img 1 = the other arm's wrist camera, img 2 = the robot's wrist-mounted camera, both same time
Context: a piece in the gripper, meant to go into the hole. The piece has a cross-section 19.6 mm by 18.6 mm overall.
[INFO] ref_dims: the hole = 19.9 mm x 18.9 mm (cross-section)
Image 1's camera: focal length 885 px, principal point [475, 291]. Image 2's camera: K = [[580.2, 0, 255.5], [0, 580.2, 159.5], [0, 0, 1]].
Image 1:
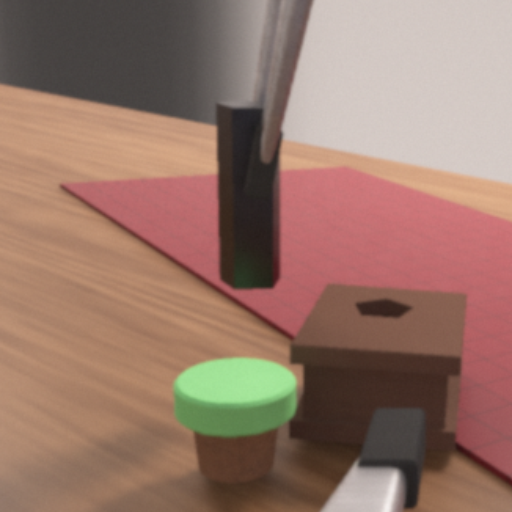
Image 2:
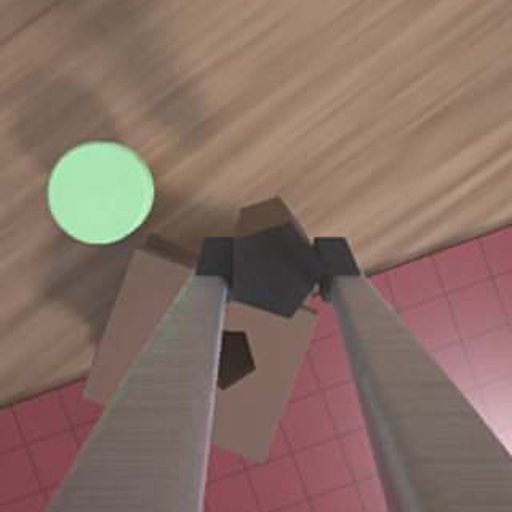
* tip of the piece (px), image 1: [251, 281]
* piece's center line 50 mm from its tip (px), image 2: [273, 263]
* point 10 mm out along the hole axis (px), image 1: [384, 279]
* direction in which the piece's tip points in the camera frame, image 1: [-0.07, 0.95, 0.30]
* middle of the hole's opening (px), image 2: [224, 357]
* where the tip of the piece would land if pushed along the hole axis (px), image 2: [268, 225]

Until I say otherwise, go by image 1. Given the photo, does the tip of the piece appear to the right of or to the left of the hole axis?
left

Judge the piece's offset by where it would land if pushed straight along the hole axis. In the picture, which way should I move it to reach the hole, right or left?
right
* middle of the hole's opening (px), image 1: [383, 308]
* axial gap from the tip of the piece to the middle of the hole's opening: 6.5 mm

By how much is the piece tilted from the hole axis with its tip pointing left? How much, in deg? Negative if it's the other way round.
-0.2

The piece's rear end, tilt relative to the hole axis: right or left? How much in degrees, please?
left, 0.2°

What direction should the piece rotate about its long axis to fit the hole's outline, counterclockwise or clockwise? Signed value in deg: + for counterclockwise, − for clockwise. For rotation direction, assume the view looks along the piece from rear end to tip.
-20.3

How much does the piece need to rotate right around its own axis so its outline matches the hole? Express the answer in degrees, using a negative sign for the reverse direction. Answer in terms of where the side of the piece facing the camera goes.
-20.3

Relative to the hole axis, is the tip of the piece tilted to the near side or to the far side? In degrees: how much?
0.0°
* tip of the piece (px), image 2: [268, 228]
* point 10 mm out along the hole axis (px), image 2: [222, 370]
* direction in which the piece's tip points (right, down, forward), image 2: [0.00, -0.03, 1.00]
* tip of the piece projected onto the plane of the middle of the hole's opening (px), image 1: [251, 300]
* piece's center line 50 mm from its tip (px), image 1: [249, 127]
